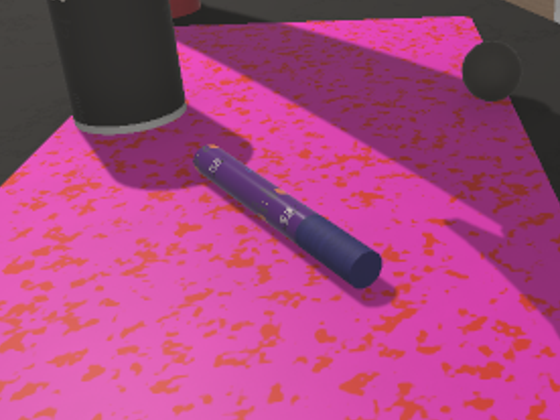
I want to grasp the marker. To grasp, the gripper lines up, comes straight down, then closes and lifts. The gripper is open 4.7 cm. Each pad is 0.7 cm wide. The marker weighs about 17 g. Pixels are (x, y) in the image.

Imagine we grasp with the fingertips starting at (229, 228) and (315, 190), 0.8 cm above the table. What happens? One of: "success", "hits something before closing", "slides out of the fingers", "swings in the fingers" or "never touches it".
success
